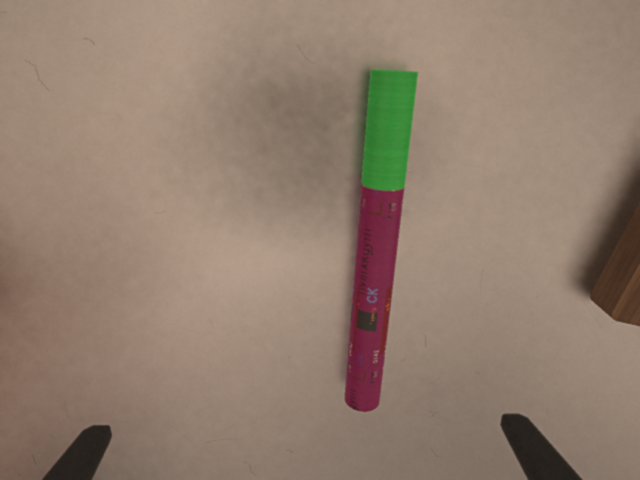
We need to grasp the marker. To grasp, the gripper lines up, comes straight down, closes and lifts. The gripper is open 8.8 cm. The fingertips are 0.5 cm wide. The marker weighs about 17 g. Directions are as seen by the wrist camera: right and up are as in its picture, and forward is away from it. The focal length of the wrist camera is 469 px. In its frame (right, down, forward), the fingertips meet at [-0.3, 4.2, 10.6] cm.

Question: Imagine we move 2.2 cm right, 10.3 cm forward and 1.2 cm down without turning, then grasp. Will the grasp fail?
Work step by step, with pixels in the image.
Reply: Open fingertips: [264, 362] and [461, 357]
Their height above the table: 0.4 cm
Way in: clear.
The fingers overlap it by 1.2 cm from their tips.
Width at the pads: 1.5 cm
Once gripped, the pads press on it head-on.
Weight: about 17 g
Center of mass: [375, 257], 5.2 cm horizontally from the middle of where it's gripped
The pads can hold that.
Answer: No

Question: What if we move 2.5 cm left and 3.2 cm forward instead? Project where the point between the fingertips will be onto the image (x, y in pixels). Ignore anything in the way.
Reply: [226, 382]
